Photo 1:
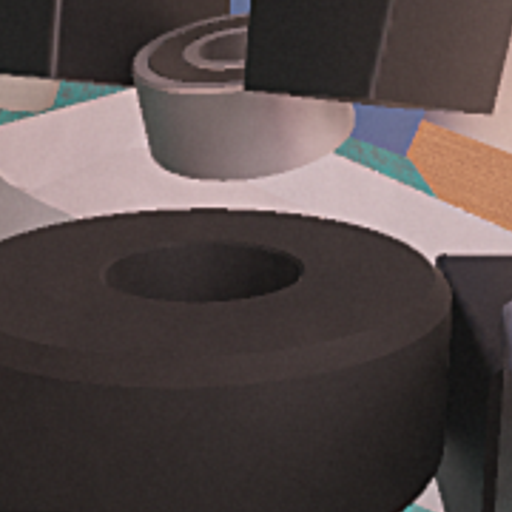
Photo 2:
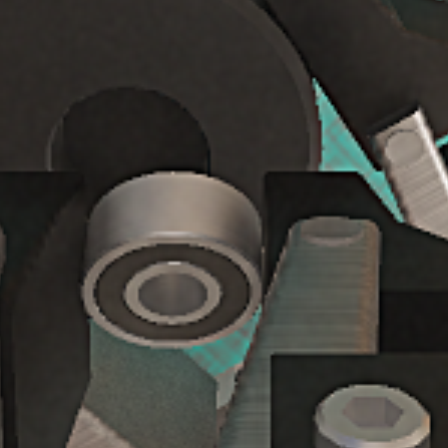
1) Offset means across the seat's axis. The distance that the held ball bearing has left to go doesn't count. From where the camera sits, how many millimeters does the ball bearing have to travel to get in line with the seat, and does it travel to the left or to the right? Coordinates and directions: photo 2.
6.5 mm, to the left
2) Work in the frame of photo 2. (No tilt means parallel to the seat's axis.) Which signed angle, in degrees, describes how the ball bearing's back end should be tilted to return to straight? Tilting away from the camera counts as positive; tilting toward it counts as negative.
-18°
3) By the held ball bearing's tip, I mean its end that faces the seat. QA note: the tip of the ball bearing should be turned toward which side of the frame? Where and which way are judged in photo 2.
Right
